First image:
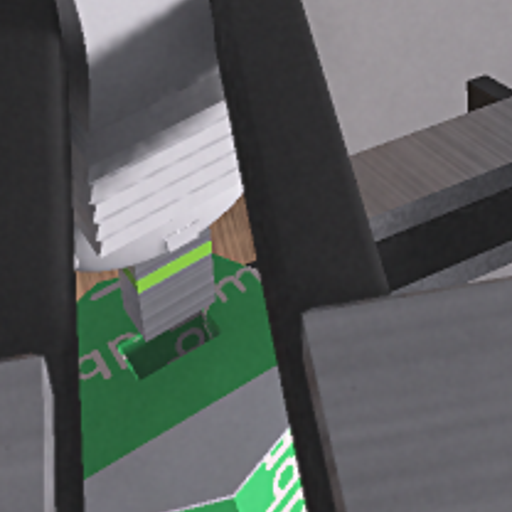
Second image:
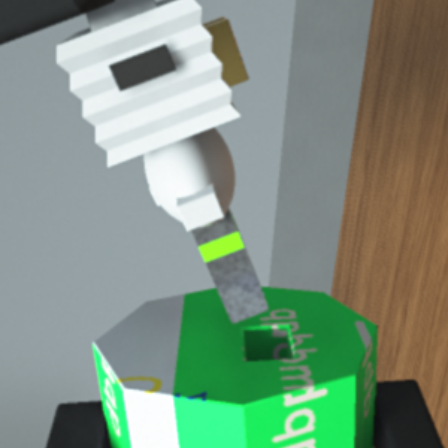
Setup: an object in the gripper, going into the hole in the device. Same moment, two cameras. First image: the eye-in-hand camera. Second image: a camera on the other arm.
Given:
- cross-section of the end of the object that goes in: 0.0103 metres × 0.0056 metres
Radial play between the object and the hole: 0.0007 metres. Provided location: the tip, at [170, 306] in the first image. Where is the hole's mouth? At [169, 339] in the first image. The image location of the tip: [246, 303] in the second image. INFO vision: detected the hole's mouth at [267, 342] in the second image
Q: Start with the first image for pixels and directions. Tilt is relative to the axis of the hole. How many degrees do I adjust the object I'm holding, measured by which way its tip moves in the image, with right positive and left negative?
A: 7°
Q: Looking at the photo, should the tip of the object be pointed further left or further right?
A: It should be pointed further right.
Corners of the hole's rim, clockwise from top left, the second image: [243, 328], [286, 325], [293, 357], [246, 360]
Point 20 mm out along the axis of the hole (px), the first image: [128, 218]
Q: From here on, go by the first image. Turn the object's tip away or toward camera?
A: toward
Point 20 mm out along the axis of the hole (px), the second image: [262, 215]
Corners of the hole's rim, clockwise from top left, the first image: [120, 346], [197, 303], [219, 332], [139, 378]
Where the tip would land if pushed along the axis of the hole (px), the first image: [183, 348]
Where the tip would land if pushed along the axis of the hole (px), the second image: [249, 345]
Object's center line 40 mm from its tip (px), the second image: [128, 20]
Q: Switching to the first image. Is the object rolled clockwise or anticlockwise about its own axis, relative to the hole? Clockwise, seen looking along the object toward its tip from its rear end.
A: Anticlockwise
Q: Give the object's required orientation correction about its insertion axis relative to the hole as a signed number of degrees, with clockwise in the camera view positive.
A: 4°
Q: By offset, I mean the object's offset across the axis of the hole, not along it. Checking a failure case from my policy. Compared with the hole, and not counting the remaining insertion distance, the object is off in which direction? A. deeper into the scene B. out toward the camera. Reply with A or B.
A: B
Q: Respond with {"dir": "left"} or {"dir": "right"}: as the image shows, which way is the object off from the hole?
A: {"dir": "right"}
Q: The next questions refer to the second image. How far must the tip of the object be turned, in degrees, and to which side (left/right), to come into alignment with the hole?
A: 18 degrees, left
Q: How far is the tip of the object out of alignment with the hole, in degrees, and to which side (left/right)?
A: 18 degrees, right
